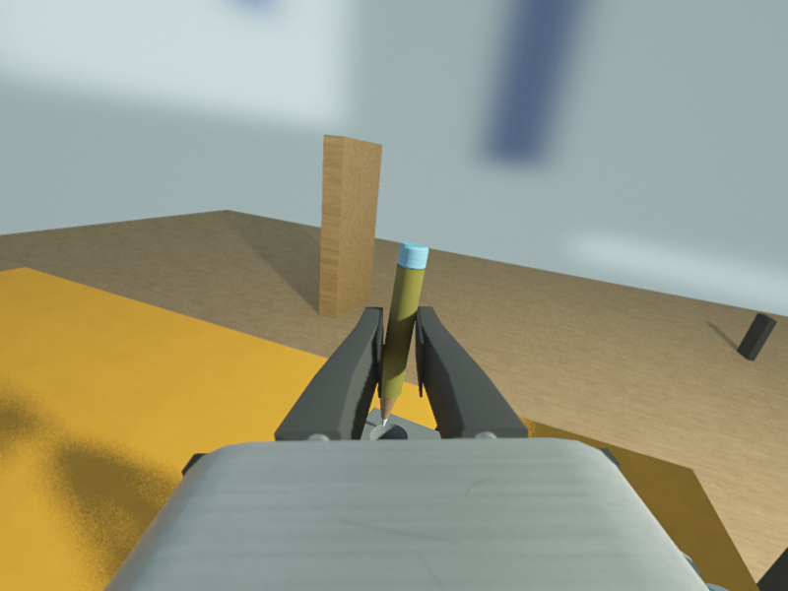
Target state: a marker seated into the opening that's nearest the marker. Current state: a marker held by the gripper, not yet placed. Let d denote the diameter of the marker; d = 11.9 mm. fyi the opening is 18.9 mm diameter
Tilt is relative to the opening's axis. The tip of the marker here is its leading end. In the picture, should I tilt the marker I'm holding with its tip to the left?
No
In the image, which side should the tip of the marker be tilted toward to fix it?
Right
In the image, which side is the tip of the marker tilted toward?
Left
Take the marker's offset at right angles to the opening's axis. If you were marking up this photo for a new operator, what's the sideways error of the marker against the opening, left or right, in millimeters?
Left, 3 mm
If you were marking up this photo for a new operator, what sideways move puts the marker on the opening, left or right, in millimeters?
Right, 3 mm
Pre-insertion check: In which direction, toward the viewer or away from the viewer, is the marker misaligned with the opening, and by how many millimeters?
Away from the viewer, 5 mm
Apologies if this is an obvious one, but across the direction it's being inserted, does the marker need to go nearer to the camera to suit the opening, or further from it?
nearer
